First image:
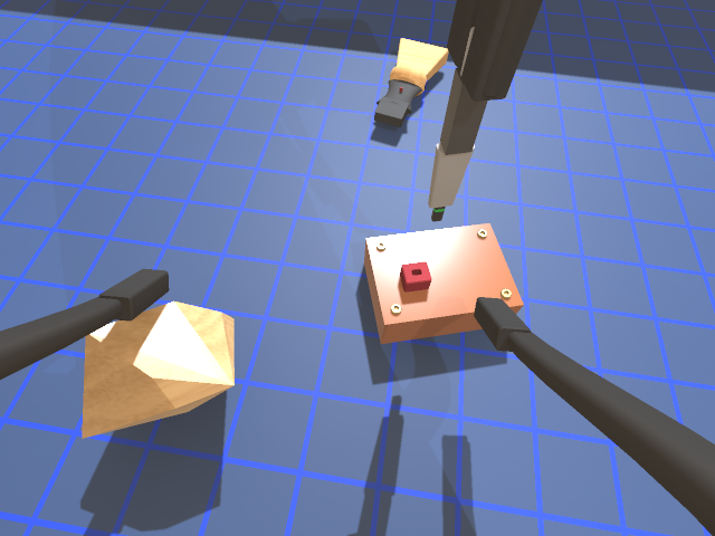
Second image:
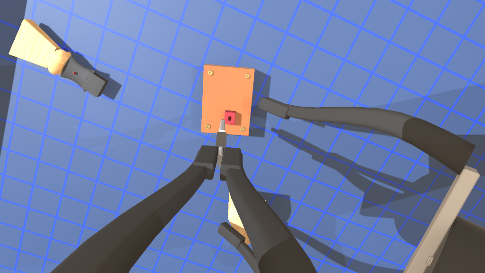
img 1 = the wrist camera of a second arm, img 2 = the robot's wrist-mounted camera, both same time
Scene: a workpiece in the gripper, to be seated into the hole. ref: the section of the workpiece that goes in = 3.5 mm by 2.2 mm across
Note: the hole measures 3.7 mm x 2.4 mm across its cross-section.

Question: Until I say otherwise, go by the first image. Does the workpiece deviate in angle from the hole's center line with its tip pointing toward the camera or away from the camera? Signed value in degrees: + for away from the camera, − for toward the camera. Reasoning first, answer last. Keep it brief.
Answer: If it were straight, the workpiece would be seen about 40° from end-on
It's seen about 37° from end-on
Its tail end leans 40 - 37 = 3° toward the camera, so its tip points away from the camera
Final answer: 3
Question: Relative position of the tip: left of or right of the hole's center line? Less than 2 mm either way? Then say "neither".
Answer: neither
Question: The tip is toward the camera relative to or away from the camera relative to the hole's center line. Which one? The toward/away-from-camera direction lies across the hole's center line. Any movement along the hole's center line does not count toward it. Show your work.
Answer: The first image: tip at [436, 218], hole at [416, 272]
The second image: tip at [222, 121], hole at [229, 118]
Let g be the gap along the axis, d the offset away from the first image's camera, and s the offset to the right in the first image
s ≈ 1.4 mm
In the first image it looks 19.0 mm out along the axis: 0.53 g + 0.85 d - 0.01 s = 19.0
In the second image it looks -4.6 mm across the axis (right is positive): -0.92 d + 0.4 s = -4.6
Solving: g = 26.9 mm, d = 5.6 mm
Final answer: Away
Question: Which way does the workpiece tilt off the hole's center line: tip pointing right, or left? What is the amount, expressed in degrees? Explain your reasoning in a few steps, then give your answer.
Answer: Tip at [436, 218]
30 mm back along its center line: [453, 154]
If it were straight, that would be at [456, 150]
The difference has a component of 2.3 px left
At about 3.7 px/mm, that's 2.3 / 3.7 = 0.6 mm
Its tail end leans asin(0.6 / 30) = 1° that way, so its tip points right
Final answer: Right, 1°
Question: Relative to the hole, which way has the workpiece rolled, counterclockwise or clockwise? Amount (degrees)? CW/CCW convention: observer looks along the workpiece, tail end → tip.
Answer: Unclear from this view: probably between 27° clockwise and 7° counterclockwise. I'd look again from closer, or from another side.
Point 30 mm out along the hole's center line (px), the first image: [430, 224]
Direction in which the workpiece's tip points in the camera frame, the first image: [0.01, 0.48, 0.88]
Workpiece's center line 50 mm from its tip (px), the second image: [220, 148]
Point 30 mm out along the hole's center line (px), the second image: [228, 128]
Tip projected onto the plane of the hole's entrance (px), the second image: [224, 113]
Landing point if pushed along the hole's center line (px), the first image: [423, 261]
